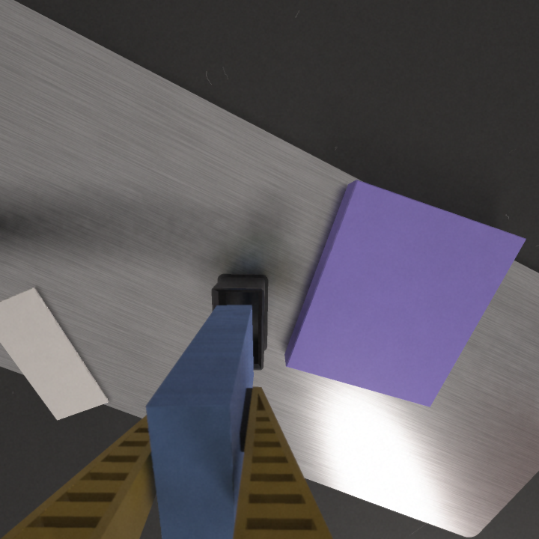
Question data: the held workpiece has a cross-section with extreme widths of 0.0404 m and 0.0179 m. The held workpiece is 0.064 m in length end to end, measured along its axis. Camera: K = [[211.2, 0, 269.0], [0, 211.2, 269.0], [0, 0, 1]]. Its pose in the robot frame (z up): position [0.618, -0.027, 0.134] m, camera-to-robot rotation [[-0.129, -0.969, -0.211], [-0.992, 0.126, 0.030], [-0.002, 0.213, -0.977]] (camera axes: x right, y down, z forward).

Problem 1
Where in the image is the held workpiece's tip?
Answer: [235, 341]
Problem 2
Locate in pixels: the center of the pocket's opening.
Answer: [238, 330]
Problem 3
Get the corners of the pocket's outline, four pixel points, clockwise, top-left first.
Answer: [217, 292], [258, 293], [258, 365], [220, 365]
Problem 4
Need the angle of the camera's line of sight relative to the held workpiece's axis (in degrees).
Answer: 30
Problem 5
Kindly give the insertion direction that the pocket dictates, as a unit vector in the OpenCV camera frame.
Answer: [0.00, -0.21, 0.98]
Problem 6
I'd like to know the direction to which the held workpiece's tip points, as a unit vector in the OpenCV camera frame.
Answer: [-0.01, -0.17, 0.99]
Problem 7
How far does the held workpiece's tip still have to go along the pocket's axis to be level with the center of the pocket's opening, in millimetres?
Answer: 9.4 mm
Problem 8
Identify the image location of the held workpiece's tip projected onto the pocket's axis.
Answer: [235, 339]
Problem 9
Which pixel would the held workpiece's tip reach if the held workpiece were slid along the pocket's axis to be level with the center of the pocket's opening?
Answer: [238, 332]
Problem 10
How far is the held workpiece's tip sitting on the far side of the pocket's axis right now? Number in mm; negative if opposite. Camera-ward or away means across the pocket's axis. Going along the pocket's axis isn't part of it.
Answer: 1.1
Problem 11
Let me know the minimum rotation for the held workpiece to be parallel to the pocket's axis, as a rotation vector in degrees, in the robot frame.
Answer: [-1, -3, 0]
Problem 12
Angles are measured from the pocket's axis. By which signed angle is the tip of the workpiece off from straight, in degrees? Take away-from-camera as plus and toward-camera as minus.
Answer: +3°
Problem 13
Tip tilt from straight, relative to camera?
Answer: 3° away from the camera.
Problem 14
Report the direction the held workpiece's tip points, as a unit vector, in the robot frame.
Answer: [-0.04, 0.02, -1.00]
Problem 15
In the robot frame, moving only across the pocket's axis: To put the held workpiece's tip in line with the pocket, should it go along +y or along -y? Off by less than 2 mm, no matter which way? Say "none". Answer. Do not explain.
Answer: none
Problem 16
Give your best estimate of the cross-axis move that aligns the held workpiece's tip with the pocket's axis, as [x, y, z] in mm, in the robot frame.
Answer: [1.1, -0.1, 0.0]
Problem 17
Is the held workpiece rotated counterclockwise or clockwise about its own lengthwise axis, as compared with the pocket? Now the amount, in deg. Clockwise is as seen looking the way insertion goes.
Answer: 1° counterclockwise
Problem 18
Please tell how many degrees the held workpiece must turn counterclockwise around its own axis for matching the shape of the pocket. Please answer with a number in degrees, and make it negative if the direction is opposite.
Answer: -1
